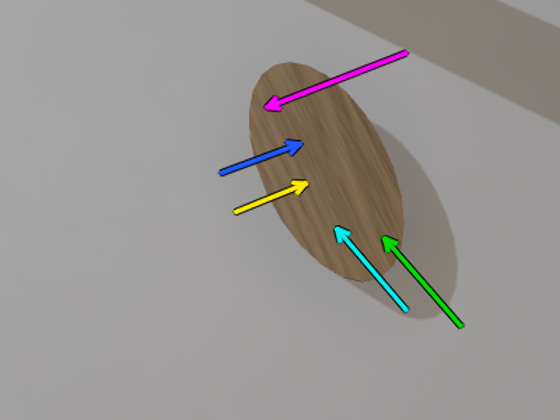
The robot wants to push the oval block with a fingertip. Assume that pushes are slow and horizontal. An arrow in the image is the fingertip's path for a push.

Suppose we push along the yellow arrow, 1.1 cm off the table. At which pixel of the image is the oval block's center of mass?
(326, 173)

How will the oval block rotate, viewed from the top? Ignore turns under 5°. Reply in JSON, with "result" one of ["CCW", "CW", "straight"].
{"result": "straight"}
